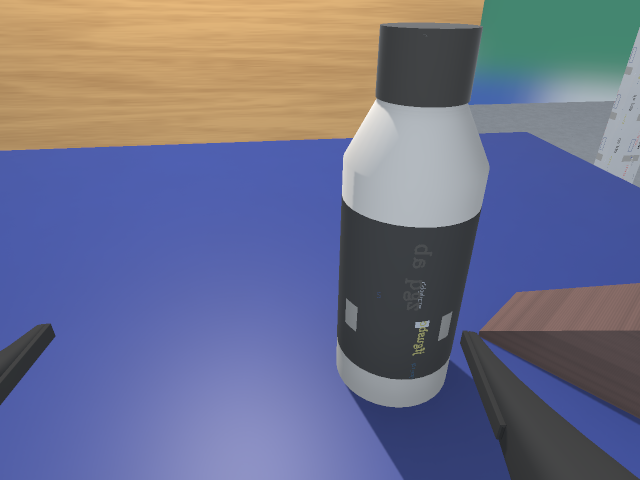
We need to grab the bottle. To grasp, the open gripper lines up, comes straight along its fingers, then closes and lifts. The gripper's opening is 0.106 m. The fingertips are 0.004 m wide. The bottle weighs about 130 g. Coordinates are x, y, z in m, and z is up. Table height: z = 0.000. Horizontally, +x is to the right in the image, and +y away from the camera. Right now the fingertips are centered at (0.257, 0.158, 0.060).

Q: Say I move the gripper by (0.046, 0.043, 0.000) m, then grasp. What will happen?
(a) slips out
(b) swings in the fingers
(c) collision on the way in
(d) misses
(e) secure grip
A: e

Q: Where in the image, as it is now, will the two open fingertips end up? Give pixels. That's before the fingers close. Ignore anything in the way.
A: (251, 246) and (558, 250)

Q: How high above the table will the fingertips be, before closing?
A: 0.060 m

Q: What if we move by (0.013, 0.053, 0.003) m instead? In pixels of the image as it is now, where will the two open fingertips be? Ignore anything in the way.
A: (164, 225) and (457, 229)

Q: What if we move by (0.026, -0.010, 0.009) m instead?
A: (130, 328) and (591, 336)

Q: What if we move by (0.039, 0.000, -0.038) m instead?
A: (220, 425) and (570, 432)

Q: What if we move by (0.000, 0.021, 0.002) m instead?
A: (88, 277) and (442, 283)

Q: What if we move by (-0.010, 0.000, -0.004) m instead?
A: (22, 339) and (422, 346)

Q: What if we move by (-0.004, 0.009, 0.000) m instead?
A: (56, 307) and (437, 313)

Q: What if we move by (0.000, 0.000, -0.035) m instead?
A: (88, 418) and (441, 425)
